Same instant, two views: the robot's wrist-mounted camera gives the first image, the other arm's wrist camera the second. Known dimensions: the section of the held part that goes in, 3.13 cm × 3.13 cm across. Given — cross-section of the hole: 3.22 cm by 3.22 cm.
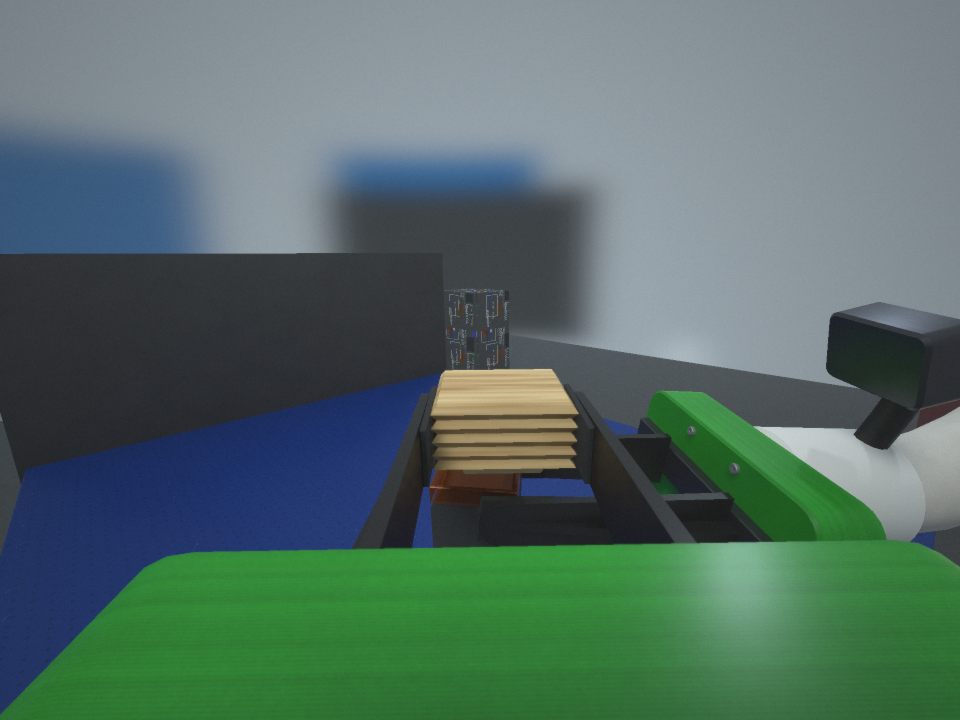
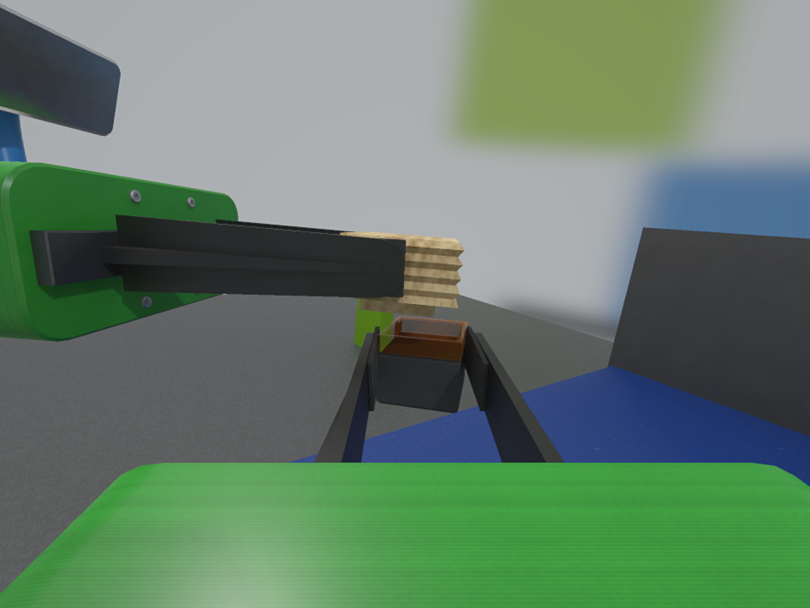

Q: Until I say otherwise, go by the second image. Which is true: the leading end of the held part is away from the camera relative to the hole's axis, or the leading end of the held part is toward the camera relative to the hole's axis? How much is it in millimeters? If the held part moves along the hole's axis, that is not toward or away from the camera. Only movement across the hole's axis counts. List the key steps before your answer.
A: The second image: leading end at [400, 305], hole at [426, 327]
The first image: leading end at [500, 455], hole at [479, 465]
Let g be the gap along the axis, d the offset away from the second image's camera, and s the offset to the right in the second image
s ≈ -12.3 mm
In the second image it looks 9.4 mm out along the axis: 0.96 g + 0.26 d + 0.01 s = 9.4
In the first image it looks 9.4 mm across the axis (right is positive): -1.0 d - 0.06 s = 9.4
Solving: g = 12.3 mm, d = -8.7 mm
=> Toward, 8.7 mm
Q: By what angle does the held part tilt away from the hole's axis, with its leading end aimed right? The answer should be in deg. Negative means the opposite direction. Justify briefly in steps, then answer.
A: Leading end at [400, 305]
30 mm back along its center line: [405, 239]
If it were straight, that would be at [401, 239]
The difference has a component of 3.7 px right
At about 2.27 px/mm, that's 3.7 / 2.27 = 1.6 mm
Its back end leans asin(1.6 / 30) = 3° that way, so its leading end points left
=> -3
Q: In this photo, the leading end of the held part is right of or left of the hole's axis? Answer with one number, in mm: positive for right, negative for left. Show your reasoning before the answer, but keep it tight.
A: Leading end at [400, 305], hole at [426, 327]
Gap along the axis ≈ 12.3 mm
Pushed straight in, it lands at [399, 331]
Its miss has a component of 25.9 px left
Scale that way ≈ 2.1 px/mm
Offset = 25.9 / 2.1 = 12.3 mm
=> -12.3
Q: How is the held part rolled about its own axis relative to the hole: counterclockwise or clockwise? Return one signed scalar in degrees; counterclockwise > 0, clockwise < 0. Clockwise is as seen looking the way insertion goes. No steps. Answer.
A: +8
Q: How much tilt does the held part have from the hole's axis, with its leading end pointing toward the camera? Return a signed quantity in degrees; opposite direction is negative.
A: -1
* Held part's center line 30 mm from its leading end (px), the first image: [500, 388]
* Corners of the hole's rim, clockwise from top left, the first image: [451, 445], [515, 449], [511, 488], [437, 483]
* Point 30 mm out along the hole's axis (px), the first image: [477, 406]
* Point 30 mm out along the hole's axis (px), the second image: [428, 266]
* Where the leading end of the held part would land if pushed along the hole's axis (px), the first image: [500, 479]
